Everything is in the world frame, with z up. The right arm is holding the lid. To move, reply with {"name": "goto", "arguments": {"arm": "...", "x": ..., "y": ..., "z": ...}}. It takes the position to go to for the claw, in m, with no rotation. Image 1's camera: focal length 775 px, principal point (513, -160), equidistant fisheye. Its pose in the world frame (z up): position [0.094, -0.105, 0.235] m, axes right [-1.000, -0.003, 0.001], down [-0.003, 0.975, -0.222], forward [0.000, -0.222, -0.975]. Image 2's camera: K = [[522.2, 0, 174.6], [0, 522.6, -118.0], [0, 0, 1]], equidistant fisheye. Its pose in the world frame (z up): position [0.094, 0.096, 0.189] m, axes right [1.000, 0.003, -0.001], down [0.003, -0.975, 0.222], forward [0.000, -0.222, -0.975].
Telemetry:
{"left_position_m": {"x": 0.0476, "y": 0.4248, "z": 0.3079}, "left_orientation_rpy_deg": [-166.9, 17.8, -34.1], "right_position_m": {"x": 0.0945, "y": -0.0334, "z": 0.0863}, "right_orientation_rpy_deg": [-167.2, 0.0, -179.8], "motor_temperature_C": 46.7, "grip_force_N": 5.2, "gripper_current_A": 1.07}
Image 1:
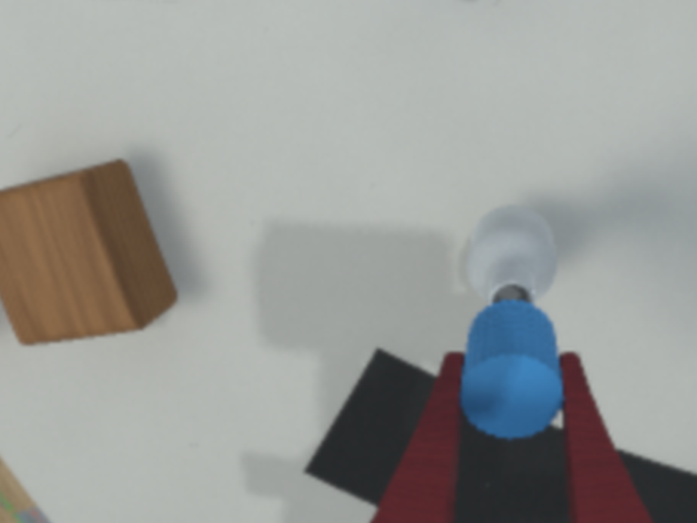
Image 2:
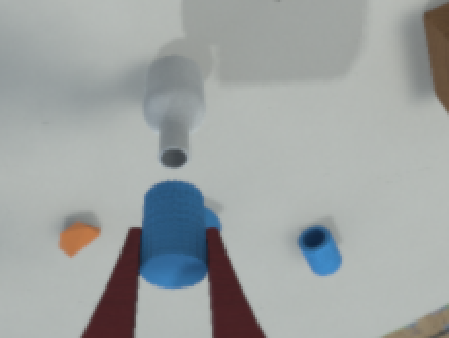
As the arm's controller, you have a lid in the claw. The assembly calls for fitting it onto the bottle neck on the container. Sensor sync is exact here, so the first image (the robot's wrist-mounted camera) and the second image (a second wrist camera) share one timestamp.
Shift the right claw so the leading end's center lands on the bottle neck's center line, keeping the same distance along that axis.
{"name": "goto", "arguments": {"arm": "right", "x": 0.0945, "y": -0.0341, "z": 0.0863}}
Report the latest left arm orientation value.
[-166.9, 17.8, -34.1]
